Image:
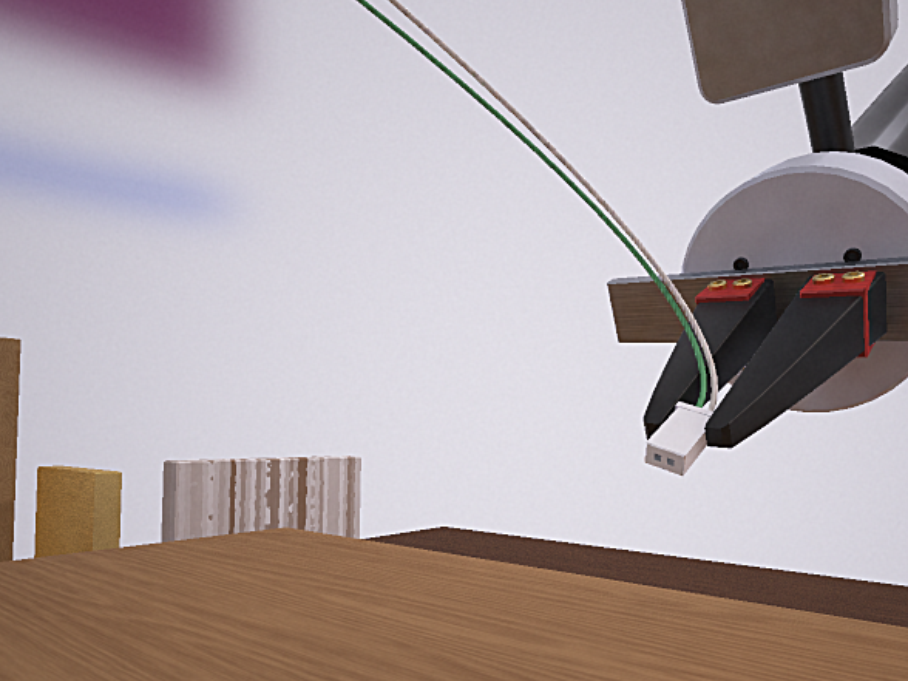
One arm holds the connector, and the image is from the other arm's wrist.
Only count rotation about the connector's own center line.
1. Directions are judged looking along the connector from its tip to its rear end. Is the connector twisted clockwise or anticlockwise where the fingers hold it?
clockwise
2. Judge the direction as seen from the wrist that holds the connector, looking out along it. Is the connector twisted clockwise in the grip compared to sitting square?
no
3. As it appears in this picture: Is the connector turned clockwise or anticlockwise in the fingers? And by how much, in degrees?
clockwise, 15°
